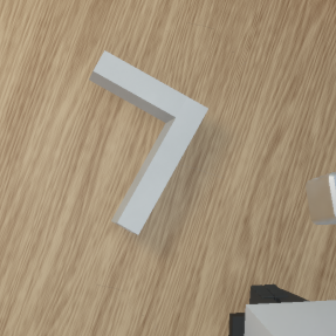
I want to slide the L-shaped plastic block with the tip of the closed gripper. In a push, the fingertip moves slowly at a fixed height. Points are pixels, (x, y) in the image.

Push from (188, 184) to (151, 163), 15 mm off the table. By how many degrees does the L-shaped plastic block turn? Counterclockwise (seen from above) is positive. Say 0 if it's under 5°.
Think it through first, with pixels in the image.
In the image, it goes mostly left.
The center of mass is at (149, 135).
The push's line passes below the center of mass.
Pushing left, below the center of mass, turns it clockwise.
Answer: -19
